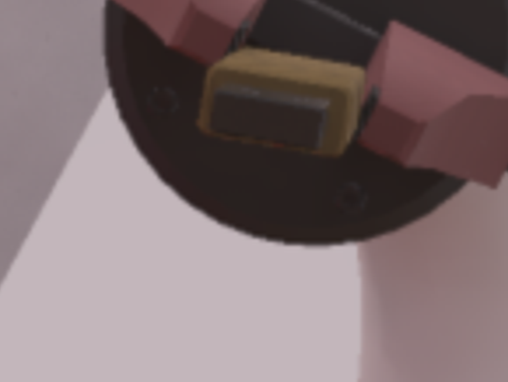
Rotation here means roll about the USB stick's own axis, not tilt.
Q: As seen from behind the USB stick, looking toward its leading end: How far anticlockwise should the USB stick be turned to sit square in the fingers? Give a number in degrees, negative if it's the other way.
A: +17
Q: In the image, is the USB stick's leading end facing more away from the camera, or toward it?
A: toward
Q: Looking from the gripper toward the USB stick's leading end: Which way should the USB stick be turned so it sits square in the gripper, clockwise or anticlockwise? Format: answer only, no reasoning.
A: anticlockwise
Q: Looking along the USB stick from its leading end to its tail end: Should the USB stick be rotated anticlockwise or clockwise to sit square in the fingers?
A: clockwise
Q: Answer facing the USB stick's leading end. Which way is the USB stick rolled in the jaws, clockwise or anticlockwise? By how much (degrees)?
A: 17 degrees anticlockwise
